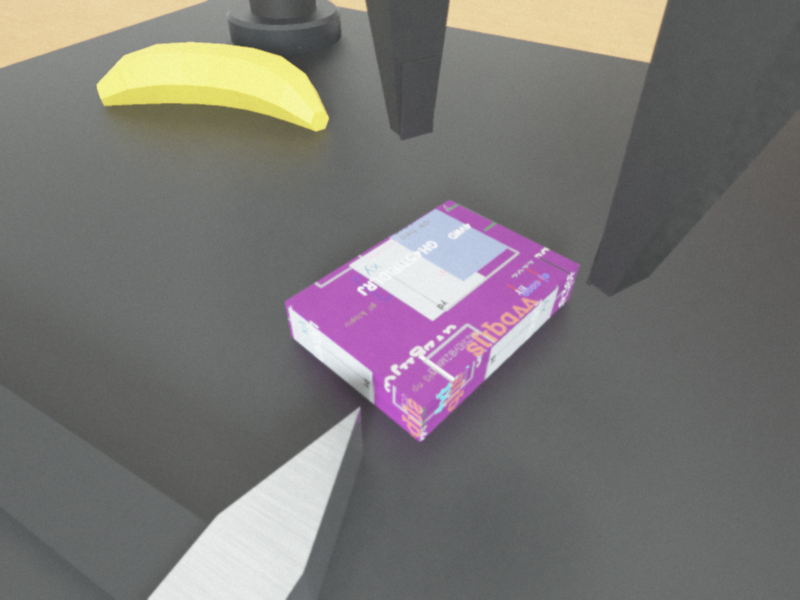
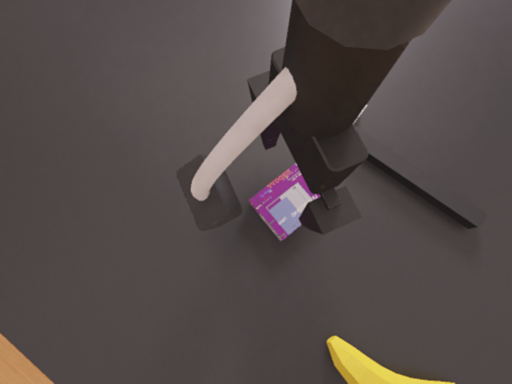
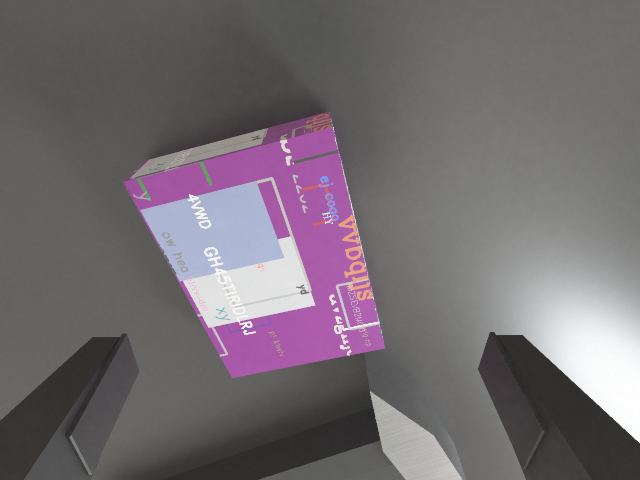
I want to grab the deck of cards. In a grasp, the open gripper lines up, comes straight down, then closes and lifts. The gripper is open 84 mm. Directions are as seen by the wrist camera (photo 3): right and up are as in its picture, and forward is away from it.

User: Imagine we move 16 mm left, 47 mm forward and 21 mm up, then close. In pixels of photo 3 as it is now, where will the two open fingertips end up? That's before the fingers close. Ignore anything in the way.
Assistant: (150, 257) and (386, 257)

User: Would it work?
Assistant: Yes

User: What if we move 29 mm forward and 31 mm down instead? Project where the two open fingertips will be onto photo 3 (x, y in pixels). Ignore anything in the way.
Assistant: (177, 425) and (445, 423)

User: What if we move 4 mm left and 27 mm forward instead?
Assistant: (161, 327) and (434, 326)

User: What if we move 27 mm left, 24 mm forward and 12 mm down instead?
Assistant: (80, 371) and (361, 369)
